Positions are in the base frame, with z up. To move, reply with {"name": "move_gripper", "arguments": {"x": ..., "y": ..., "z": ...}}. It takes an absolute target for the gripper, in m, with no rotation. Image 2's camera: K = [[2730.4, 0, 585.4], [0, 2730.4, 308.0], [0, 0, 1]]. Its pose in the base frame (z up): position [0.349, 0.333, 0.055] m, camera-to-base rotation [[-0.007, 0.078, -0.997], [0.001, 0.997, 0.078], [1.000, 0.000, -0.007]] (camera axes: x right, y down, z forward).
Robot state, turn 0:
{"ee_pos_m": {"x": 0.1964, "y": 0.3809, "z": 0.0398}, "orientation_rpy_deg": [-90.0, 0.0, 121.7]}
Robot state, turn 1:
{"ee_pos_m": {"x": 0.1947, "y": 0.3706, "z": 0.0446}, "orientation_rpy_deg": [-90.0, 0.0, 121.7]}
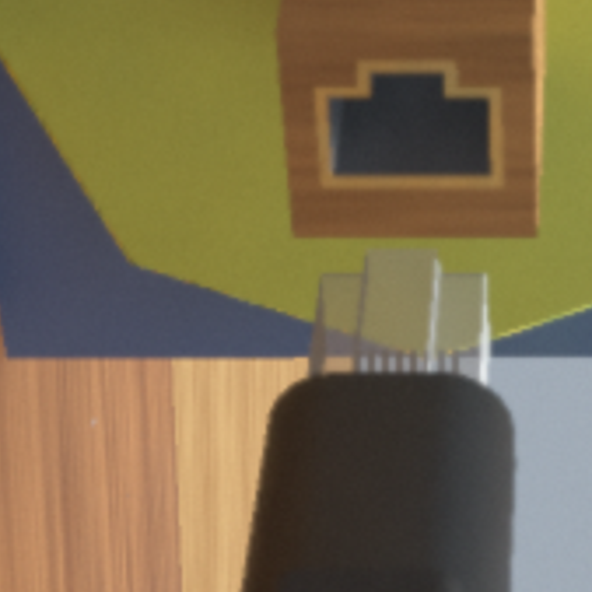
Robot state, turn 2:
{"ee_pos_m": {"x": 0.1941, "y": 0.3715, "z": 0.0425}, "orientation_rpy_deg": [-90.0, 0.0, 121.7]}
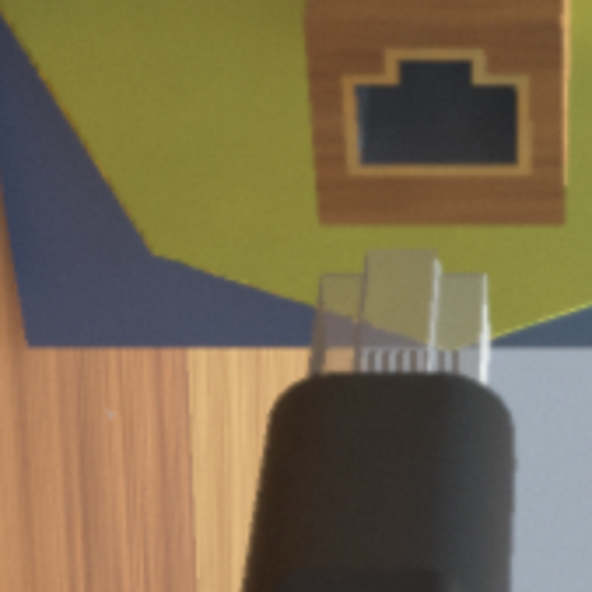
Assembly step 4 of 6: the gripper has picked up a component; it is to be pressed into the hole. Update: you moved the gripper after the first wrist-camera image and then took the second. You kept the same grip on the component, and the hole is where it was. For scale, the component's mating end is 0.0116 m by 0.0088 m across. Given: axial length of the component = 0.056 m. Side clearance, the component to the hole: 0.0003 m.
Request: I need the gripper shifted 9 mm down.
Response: {"name": "move_gripper", "arguments": {"x": 0.1941, "y": 0.3715, "z": 0.0335}}
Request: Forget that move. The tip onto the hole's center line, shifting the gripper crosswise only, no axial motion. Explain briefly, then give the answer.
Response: Now at {"x": 0.1941, "y": 0.3715, "z": 0.0425}
Move by {"x": 0.0019, "y": -0.0030, "z": 0.0014}
x: 0.1941 + 0.0019 = 0.1960
y: 0.3715 - 0.0030 = 0.3685
z: 0.0425 + 0.0014 = 0.0439
Answer: {"name": "move_gripper", "arguments": {"x": 0.1960, "y": 0.3685, "z": 0.0439}}
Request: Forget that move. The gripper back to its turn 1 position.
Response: {"name": "move_gripper", "arguments": {"x": 0.1947, "y": 0.3706, "z": 0.0446}}
